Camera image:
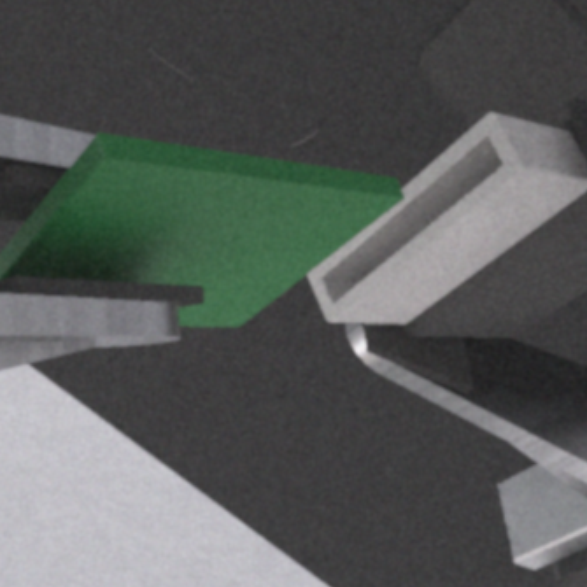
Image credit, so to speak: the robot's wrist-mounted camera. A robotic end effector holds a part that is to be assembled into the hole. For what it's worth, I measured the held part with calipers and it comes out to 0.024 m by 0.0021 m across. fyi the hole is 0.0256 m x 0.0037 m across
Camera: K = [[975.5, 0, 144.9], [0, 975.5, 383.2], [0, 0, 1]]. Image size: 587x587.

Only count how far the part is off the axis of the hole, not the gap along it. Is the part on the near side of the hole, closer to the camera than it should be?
Yes
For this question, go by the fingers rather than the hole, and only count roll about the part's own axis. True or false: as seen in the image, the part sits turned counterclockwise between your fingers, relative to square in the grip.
True
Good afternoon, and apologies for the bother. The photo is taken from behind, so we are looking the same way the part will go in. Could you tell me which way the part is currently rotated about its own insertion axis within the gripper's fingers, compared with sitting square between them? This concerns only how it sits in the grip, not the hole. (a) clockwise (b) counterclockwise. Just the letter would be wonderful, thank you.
b
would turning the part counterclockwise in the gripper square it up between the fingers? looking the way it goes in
no
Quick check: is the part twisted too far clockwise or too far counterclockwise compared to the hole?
clockwise
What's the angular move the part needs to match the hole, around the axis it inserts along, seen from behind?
3 degrees counterclockwise
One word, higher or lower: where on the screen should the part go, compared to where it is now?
higher
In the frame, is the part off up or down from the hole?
down
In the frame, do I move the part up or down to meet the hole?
up
